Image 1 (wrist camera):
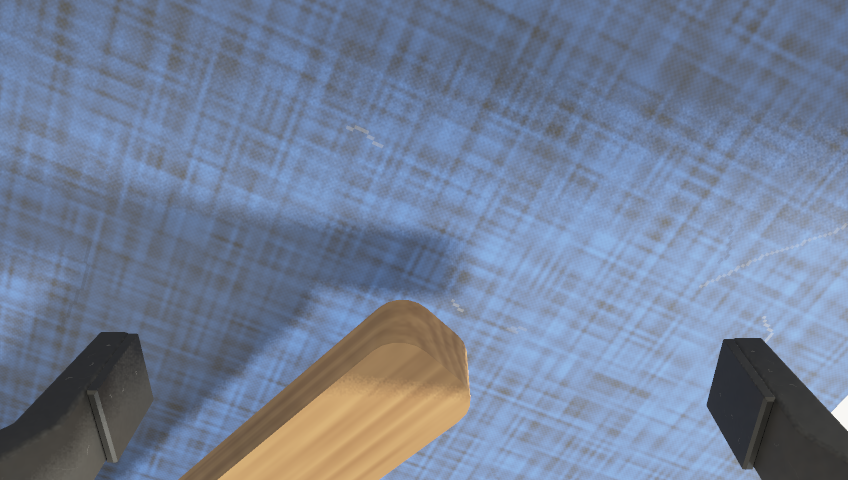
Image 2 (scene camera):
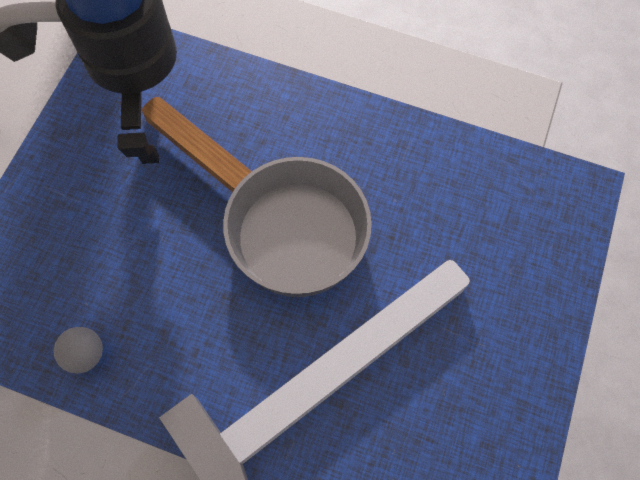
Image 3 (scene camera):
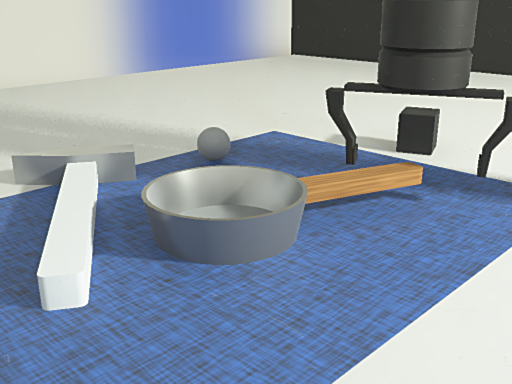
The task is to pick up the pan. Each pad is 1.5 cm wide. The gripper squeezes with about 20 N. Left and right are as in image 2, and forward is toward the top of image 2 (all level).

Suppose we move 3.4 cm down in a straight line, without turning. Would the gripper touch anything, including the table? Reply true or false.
true
